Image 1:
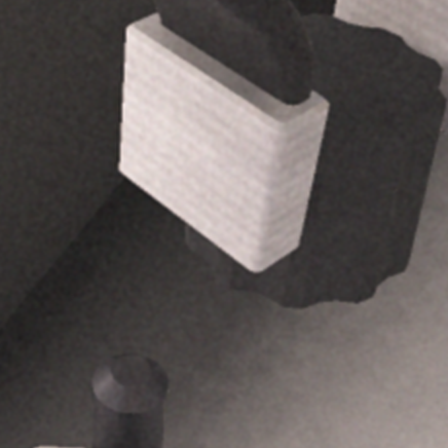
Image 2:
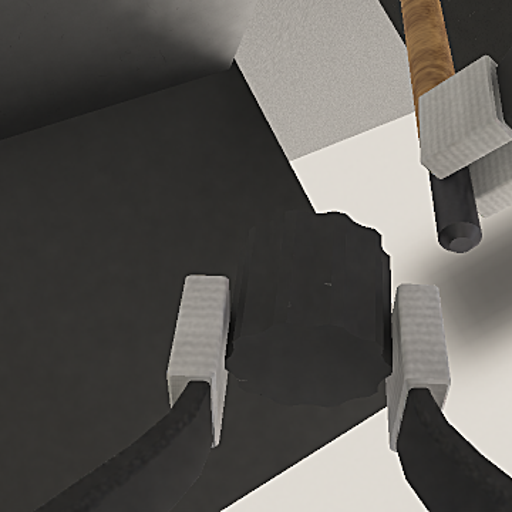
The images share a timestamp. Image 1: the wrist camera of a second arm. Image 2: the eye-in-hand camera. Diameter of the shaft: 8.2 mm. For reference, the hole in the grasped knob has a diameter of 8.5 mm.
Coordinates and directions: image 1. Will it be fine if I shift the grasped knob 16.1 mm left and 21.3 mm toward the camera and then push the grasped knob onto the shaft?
Not yet. Swing the grasped knob's tail end 3 degrees right and 4 degrees toward the camera, pivoting on its leading end. Then make that move, and slide it straight on.
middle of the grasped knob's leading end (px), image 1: (297, 232)
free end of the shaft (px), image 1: (131, 371)
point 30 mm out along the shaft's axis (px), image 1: (145, 148)
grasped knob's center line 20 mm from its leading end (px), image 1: (318, 84)
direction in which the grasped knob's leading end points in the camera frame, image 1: [-0.04, 0.77, 0.64]
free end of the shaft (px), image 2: (461, 245)
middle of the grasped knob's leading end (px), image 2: (315, 257)
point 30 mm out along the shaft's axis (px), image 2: (486, 393)
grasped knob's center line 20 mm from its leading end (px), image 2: (308, 360)
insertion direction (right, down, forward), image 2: [-0.02, -0.63, 0.77]
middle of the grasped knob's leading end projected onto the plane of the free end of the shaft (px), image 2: (315, 241)
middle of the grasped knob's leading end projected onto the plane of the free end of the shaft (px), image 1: (292, 255)
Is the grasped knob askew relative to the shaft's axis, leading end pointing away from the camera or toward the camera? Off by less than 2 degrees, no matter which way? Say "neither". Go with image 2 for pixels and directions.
toward
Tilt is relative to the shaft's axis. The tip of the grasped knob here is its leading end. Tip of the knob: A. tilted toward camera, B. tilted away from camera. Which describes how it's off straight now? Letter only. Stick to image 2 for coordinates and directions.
A
